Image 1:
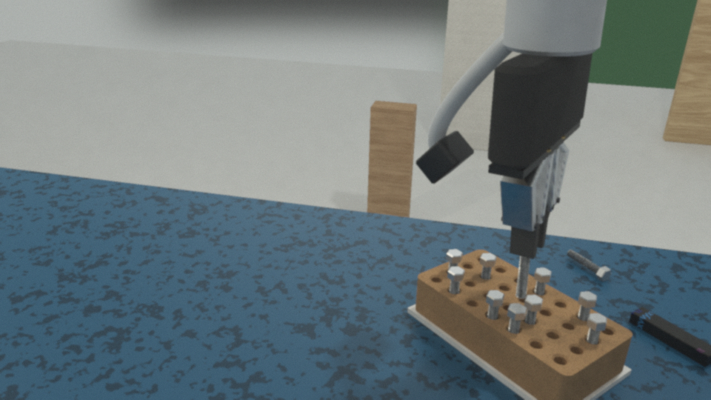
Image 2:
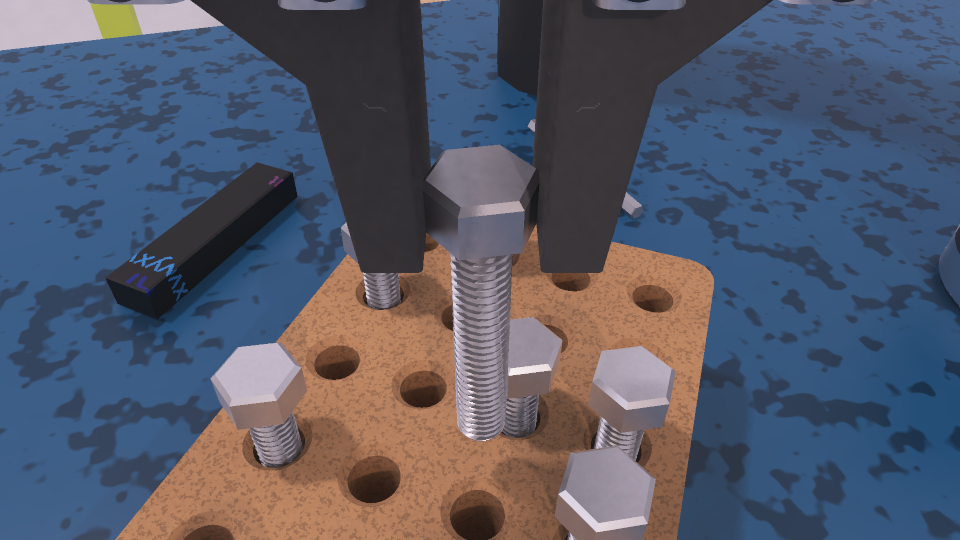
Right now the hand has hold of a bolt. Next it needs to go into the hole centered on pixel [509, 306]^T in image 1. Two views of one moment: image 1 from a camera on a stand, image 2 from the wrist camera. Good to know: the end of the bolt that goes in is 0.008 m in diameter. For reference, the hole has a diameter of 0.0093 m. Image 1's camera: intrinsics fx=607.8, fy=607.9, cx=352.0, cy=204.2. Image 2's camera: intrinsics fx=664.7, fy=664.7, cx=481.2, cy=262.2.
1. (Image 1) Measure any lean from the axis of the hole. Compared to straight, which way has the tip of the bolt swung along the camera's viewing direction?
Toward the camera
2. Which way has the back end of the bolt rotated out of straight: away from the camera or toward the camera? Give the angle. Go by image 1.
Away from the camera, 2°
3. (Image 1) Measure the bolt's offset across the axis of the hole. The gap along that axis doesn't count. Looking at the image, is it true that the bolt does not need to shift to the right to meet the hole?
Yes
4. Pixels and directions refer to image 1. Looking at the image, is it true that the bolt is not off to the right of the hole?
No
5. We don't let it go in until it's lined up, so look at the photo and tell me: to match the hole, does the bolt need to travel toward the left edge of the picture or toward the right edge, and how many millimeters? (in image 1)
Toward the left edge, 8 mm
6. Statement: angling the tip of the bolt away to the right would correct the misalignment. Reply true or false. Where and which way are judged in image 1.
false
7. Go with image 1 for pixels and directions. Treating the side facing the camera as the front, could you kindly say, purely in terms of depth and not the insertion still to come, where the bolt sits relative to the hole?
In front of it
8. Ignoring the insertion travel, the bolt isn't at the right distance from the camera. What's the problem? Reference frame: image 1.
It's too close to the camera.
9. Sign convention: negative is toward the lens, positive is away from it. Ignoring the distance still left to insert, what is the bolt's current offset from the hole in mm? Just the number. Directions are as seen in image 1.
-2
